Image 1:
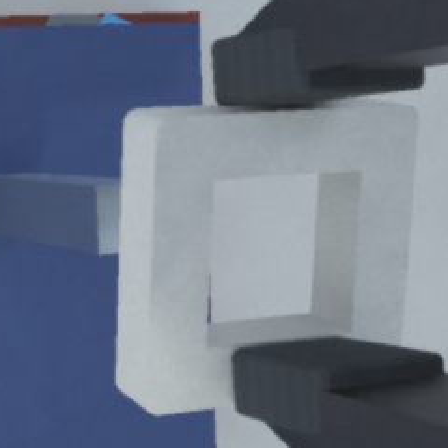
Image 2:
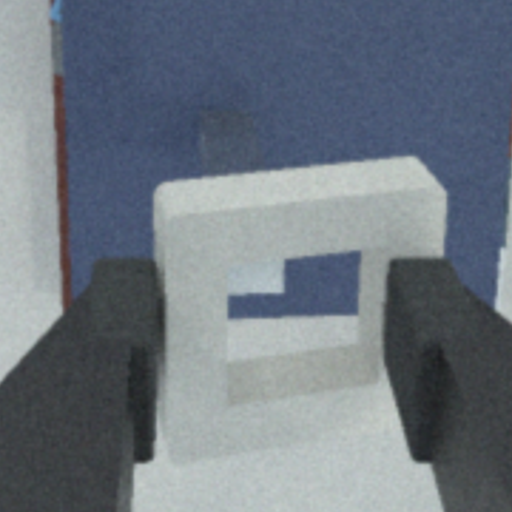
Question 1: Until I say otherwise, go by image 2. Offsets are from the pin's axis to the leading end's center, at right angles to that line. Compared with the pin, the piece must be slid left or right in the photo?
Left

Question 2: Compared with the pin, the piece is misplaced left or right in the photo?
Right

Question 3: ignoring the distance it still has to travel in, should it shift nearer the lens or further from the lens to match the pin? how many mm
further from the lens, 5 mm

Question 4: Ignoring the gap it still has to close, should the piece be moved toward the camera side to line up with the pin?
No

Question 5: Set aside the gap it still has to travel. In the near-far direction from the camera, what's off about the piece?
It's too near the camera.

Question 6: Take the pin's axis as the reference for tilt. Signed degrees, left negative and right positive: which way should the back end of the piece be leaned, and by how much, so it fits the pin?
-8°

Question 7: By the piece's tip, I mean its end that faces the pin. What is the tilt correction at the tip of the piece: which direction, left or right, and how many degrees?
Right, 8°

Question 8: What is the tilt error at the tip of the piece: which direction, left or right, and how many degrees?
Left, 8°

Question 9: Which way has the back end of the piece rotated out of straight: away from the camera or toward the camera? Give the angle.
Away from the camera, 3°

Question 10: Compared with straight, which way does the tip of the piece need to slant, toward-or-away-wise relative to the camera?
Away from the camera
